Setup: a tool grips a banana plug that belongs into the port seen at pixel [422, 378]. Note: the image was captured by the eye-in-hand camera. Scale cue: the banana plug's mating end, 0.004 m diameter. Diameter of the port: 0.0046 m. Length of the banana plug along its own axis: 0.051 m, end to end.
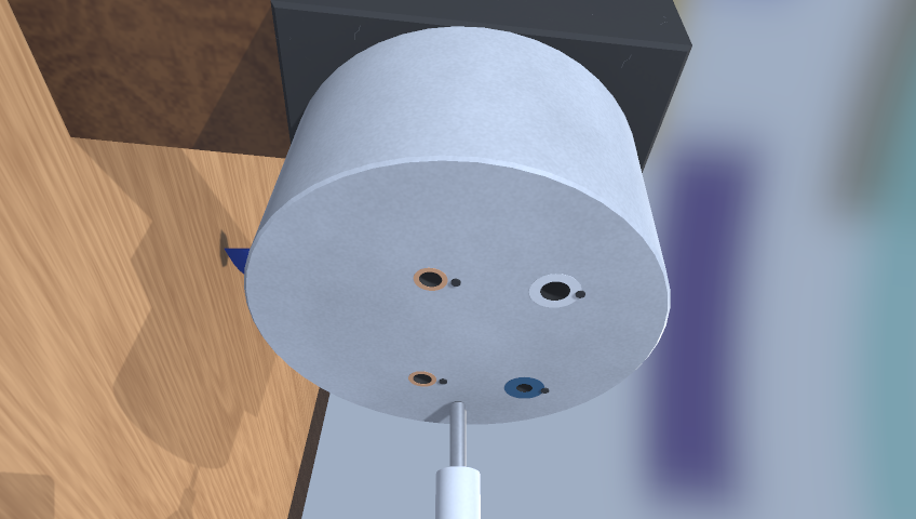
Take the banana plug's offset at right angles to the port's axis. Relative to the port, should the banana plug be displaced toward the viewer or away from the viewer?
Toward the viewer
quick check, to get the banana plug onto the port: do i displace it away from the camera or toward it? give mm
toward the camera, 10 mm
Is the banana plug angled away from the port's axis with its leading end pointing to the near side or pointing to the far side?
near side
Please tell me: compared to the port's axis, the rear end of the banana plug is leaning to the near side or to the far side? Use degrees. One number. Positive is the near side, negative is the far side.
-5
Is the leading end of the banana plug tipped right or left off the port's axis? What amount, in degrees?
left, 3°
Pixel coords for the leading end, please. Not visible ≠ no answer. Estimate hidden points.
(458, 403)
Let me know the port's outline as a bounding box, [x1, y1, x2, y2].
[413, 373, 431, 384]
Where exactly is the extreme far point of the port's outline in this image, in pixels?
(422, 383)
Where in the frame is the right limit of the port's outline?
(431, 379)
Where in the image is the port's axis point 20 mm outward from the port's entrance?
(414, 456)
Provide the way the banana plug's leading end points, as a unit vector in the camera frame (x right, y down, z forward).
[0.00, -0.79, 0.61]
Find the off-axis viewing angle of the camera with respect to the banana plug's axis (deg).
66°
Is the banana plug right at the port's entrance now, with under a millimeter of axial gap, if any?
yes
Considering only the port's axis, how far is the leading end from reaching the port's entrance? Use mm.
0 mm
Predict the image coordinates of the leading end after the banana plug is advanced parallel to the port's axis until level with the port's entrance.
(458, 402)
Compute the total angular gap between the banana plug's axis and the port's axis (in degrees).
6°
